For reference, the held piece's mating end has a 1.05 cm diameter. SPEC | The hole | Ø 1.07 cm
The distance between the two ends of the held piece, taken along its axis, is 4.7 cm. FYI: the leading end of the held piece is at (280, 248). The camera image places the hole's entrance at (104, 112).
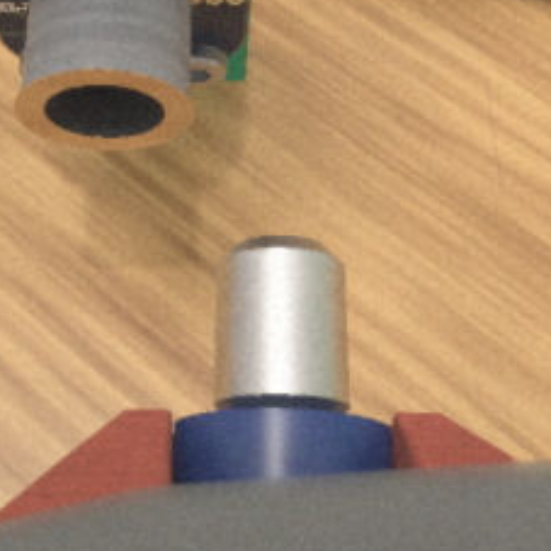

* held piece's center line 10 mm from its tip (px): (281, 374)
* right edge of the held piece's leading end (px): (324, 250)
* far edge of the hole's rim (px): (108, 137)
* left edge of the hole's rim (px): (43, 111)
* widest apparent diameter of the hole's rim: 122 px
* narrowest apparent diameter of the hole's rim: 54 px
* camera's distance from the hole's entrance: 10.1 cm
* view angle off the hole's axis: 64 deg
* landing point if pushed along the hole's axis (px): (276, 116)
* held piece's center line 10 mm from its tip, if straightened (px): (284, 373)
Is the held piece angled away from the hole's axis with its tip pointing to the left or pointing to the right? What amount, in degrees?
right, 1 deg
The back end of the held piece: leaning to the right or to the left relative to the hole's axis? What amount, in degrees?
left, 1 deg
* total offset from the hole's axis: 15.1 mm
